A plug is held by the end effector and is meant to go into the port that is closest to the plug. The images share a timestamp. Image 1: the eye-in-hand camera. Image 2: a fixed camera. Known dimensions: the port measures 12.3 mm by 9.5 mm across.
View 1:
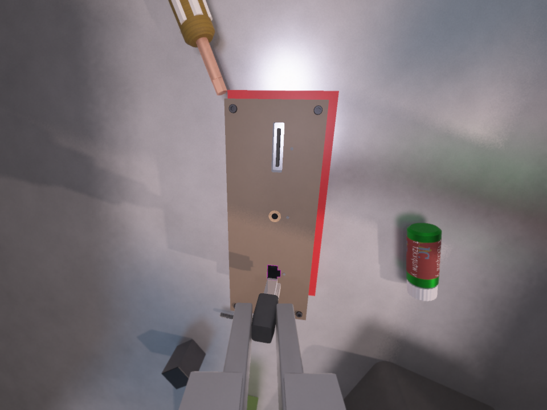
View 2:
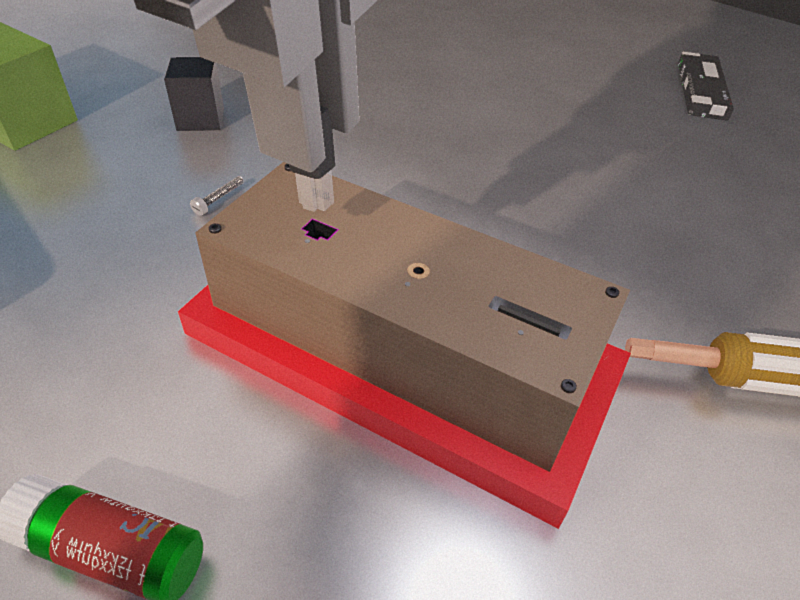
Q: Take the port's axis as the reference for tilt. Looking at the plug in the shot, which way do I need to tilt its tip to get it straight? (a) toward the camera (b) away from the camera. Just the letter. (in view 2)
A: b
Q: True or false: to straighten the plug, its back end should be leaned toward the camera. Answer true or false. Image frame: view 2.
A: true
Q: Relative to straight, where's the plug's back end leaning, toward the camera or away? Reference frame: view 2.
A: It's leaning away from the camera.
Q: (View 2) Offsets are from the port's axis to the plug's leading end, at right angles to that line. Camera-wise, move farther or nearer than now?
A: Farther
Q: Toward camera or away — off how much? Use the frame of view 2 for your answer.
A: 1.7 mm toward the camera.
